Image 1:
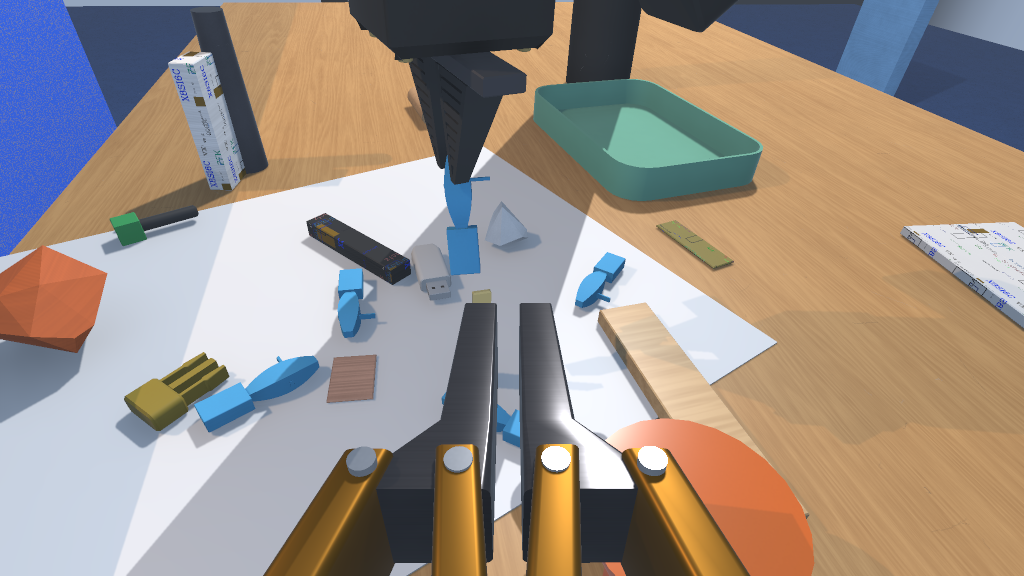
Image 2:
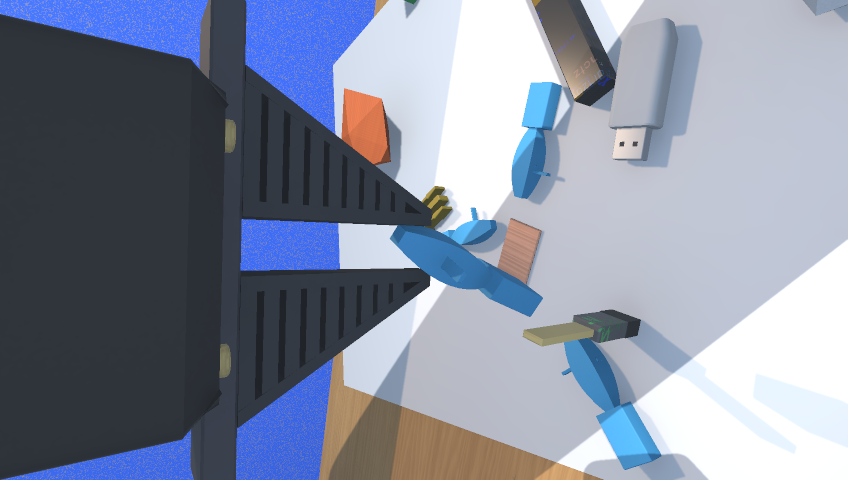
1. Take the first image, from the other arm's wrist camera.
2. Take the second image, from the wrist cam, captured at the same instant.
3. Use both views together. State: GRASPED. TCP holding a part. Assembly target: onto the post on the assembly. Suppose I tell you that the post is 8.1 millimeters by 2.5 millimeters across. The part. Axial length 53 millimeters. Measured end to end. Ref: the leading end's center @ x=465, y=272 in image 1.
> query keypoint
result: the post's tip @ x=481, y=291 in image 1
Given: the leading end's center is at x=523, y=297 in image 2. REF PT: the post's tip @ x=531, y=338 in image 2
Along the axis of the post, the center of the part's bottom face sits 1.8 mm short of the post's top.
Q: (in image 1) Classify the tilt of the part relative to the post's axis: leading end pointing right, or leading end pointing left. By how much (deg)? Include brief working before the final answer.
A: Leading end at x=465, y=272
30 mm back along its center line: x=459, y=204
If it were straight, that would be at x=465, y=212
The difference has a component of 5.8 px left
At about 2.41 px/mm, that's 5.8 / 2.41 = 2.4 mm
Its rear end leans asin(2.4 / 30) = 5° that way, so its leading end points right
Answer: 5° right
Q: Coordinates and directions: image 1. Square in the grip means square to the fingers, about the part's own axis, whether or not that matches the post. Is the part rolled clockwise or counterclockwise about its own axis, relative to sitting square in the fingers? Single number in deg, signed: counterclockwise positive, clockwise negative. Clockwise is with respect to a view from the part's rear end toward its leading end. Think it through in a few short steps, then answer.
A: Across its leading end, its midline runs from x=451, y=273 to x=480, y=271
Square in the fingers, that would run from x=452, y=274 to x=479, y=269
So it's rolled about 24° clockwise
Answer: -24
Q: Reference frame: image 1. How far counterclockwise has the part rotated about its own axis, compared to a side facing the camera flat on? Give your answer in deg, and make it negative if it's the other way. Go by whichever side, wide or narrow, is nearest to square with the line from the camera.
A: -3
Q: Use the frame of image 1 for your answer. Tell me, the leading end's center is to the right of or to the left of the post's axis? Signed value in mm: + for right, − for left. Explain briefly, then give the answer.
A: Leading end at x=465, y=272, post at x=481, y=291
Gap along the axis ≈ 1.8 mm
Pushed straight on, it lands at x=466, y=275
Its miss has a component of 15.6 px left
Scale that way ≈ 2.29 px/mm
Offset = 15.6 / 2.29 = 6.8 mm
Answer: -6.8
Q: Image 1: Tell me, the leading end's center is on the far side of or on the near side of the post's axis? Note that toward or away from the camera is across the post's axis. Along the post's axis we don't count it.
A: far side
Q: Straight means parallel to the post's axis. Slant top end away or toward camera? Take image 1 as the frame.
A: toward
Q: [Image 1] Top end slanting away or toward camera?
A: away
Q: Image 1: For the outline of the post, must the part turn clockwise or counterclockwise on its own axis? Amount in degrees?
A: 13° counterclockwise
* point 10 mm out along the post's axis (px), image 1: x=481, y=272
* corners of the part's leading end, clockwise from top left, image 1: x=451, y=270, x=480, y=268, x=480, y=273, x=450, y=275
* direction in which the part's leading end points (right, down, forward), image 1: [0.06, 0.95, 0.31]
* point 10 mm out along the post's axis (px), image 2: x=509, y=341
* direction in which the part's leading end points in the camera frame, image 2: [0.72, 0.37, 0.59]
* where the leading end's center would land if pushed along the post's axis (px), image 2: x=527, y=297
